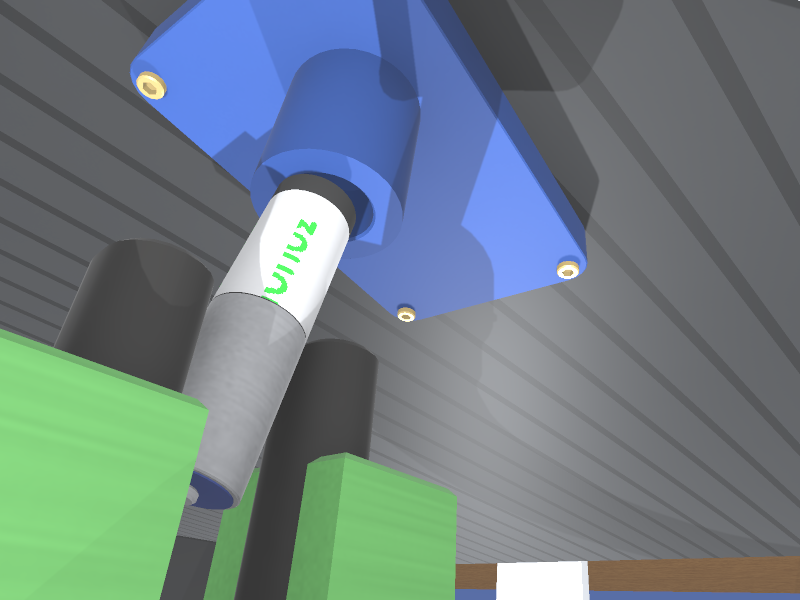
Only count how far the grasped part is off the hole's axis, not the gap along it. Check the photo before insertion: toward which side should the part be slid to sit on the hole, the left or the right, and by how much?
The right, 1.8 mm
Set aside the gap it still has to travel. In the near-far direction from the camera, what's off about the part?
It's too near the camera.
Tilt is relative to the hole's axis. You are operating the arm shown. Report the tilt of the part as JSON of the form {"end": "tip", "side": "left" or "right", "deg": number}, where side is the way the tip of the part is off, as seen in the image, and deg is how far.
{"end": "tip", "side": "right", "deg": 7}
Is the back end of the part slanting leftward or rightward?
It slants leftward.
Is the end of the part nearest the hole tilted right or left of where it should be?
right
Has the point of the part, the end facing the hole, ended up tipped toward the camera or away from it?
Away from it
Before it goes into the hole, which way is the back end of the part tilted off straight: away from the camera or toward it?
The back end is tilted 4° toward the camera.
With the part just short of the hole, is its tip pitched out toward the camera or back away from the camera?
Back away from the camera
